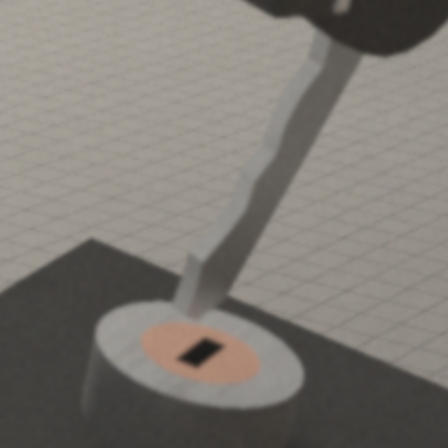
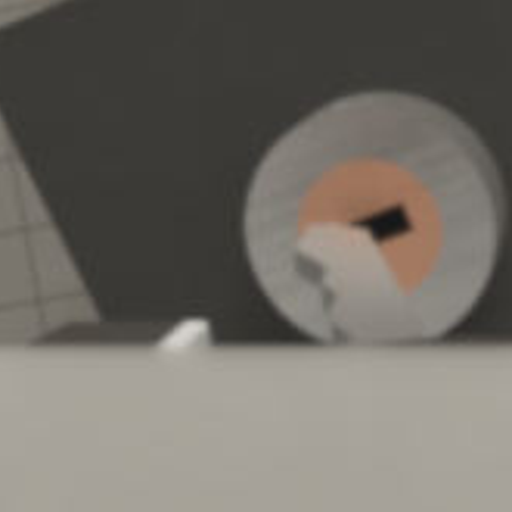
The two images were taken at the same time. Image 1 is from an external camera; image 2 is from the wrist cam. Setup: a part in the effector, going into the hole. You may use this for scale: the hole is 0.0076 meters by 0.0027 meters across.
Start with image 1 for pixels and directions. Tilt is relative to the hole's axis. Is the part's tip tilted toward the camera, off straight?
Yes.
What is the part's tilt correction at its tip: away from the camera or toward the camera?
The tip needs 12° away from the camera.
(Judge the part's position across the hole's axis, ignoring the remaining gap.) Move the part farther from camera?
Yes
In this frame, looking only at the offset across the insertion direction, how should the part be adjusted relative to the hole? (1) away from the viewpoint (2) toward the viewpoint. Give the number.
1
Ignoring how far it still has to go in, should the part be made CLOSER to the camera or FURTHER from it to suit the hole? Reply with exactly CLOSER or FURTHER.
FURTHER
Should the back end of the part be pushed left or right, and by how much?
Left, 16°
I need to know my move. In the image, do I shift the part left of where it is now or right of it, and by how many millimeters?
Right of it, 2.7 mm
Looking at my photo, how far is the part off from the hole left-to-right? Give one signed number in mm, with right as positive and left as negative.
-2.7 mm
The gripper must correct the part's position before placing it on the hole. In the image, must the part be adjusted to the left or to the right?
To the right
